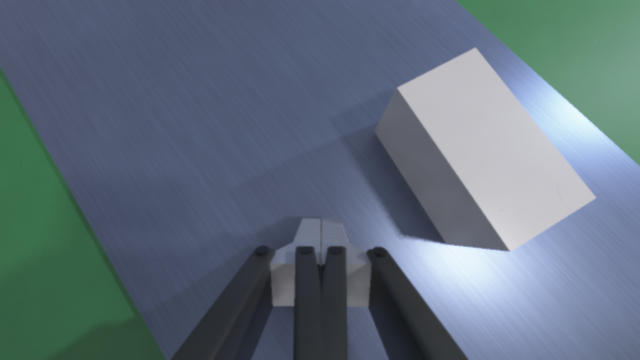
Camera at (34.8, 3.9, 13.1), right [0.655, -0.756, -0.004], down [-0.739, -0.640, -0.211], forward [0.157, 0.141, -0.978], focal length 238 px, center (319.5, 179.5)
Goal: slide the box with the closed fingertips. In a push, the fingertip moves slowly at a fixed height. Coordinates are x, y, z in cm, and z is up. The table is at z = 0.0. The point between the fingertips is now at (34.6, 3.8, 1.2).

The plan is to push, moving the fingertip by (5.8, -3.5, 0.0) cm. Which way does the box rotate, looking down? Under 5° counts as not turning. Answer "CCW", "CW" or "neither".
CCW

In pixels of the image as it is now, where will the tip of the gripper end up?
(447, 192)

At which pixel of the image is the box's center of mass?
(459, 156)
